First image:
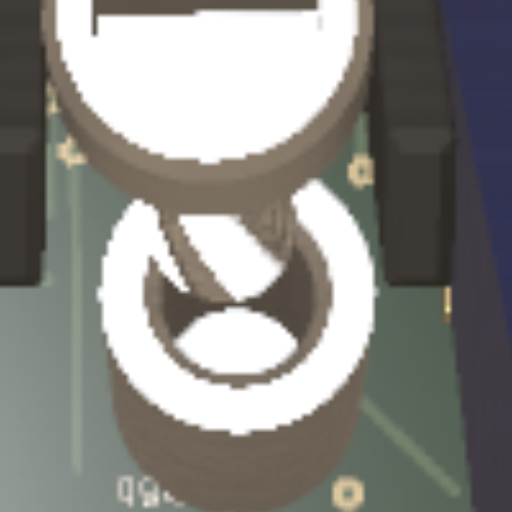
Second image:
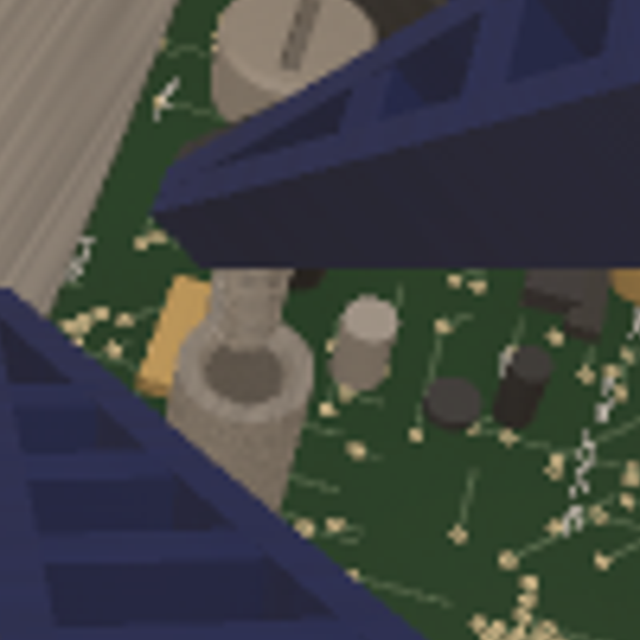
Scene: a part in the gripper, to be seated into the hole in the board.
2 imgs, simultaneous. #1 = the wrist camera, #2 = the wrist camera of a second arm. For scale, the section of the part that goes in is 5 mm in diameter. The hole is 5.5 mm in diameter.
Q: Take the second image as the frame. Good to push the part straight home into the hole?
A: Not yet. Shift the part 0.9 mm to the right. Then push it straight in.
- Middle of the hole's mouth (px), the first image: (237, 291)
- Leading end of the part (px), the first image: (223, 232)
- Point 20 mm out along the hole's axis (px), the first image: (239, 150)
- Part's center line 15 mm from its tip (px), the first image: (215, 121)
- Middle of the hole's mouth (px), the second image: (246, 366)
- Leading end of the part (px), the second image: (241, 321)
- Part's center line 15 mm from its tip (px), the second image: (272, 173)
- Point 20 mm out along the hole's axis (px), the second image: (289, 170)
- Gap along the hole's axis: 5.1 mm
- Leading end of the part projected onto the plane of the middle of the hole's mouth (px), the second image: (231, 368)
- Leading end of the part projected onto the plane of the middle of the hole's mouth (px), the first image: (223, 266)
